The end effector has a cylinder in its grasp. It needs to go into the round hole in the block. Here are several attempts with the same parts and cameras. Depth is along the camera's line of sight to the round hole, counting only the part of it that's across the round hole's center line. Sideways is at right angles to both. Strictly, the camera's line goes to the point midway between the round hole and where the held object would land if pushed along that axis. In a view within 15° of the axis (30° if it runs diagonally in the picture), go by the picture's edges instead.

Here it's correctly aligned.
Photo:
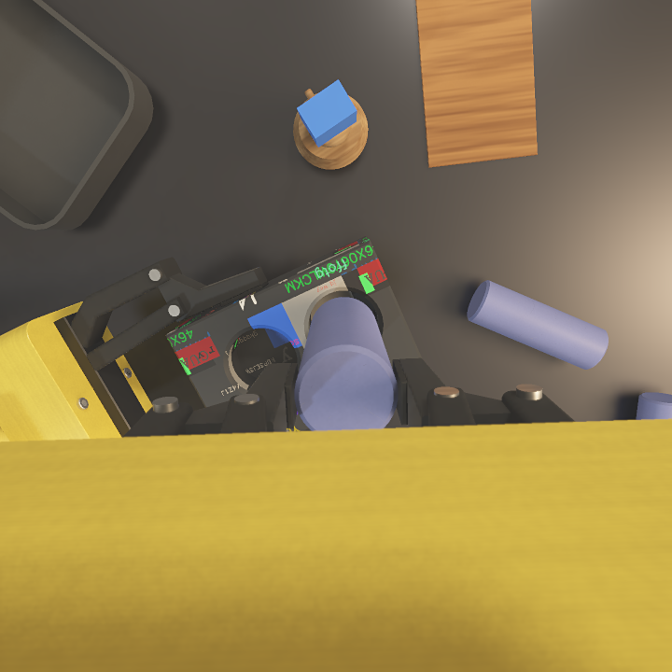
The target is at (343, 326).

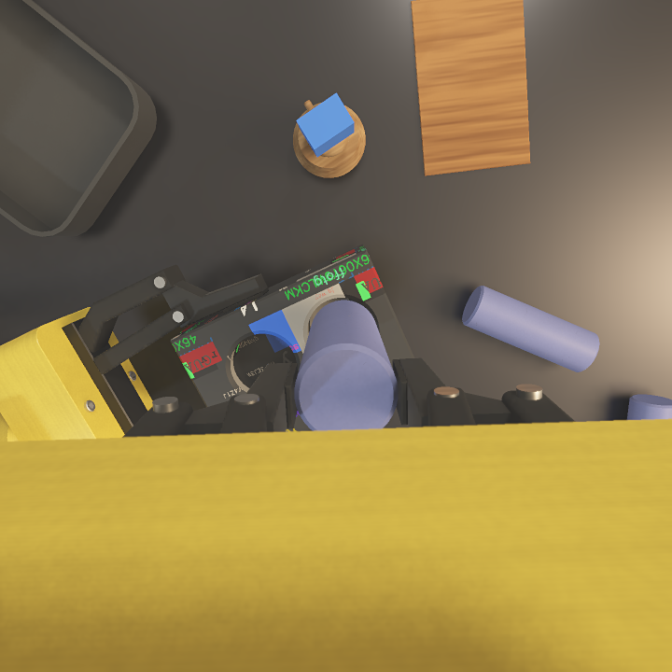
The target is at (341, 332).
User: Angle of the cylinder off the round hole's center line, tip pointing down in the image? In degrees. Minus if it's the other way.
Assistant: 1

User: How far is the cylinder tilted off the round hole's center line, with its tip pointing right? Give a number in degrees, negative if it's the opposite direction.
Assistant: 0

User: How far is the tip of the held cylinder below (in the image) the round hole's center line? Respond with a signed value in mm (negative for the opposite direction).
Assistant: -2.5

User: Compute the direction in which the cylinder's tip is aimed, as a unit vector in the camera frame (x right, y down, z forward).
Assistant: [0.01, -0.21, 0.98]

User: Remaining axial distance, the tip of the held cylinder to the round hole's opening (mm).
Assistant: Can't tell exactly when looking along the axis: probably 0 to 17 mm. A look from the side would settle it.

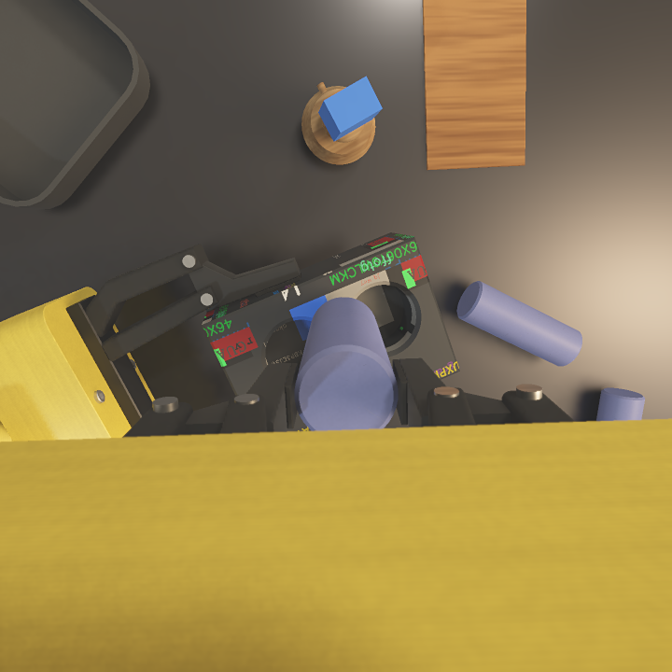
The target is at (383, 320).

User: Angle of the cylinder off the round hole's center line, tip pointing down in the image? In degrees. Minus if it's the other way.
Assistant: 0

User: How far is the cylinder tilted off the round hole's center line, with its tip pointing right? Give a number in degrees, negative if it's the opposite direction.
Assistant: 9

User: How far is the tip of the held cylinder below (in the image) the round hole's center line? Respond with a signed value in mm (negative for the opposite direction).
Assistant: 1.6

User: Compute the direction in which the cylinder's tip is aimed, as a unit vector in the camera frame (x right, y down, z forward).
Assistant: [0.01, -0.23, 0.97]

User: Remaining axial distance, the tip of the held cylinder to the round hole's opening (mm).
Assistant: 6.1 mm

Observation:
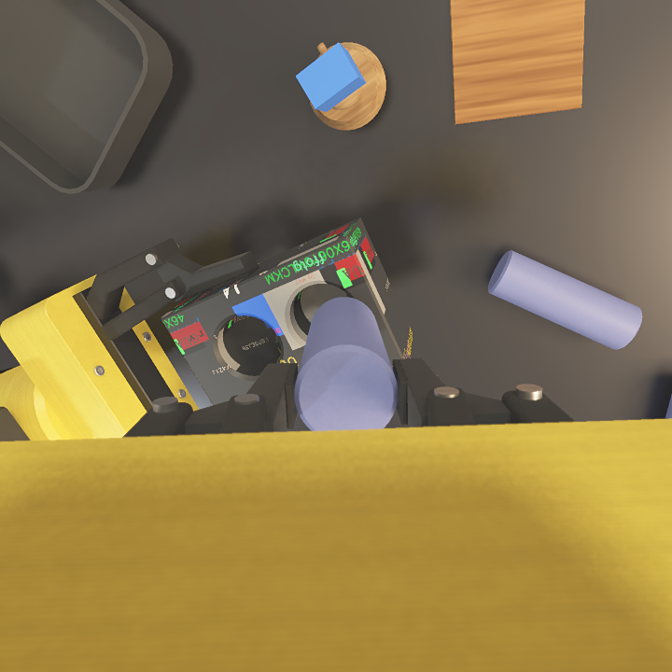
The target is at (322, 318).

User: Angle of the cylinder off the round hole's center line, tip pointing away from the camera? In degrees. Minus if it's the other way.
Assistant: 13

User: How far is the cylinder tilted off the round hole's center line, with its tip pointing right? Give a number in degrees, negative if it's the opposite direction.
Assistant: -5

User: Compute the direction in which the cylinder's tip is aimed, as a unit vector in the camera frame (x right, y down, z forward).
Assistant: [0.01, -0.23, 0.97]

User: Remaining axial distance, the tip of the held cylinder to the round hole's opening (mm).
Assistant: 6.5 mm
